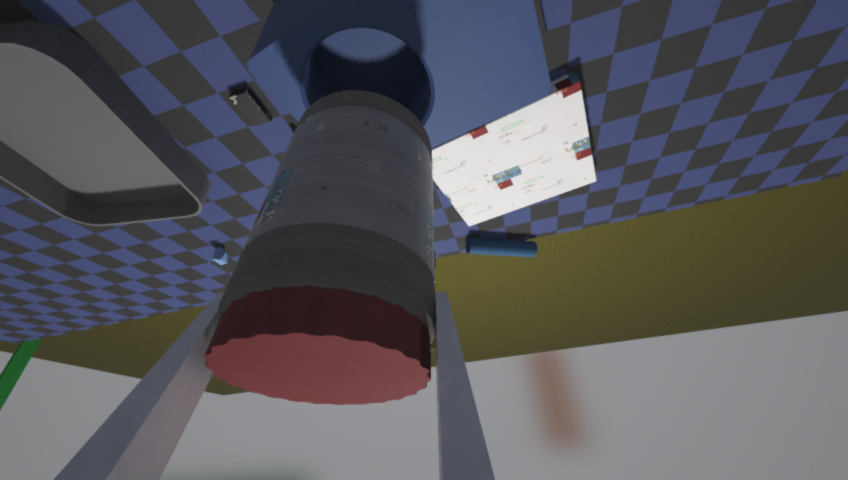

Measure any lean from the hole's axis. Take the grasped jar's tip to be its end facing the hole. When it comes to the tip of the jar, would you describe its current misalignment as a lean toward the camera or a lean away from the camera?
Away
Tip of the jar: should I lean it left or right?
Left.
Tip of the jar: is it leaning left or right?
Right.
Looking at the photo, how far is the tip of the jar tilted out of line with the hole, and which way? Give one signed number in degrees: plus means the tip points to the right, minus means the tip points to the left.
5°
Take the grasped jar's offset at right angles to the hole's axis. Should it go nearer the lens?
Yes
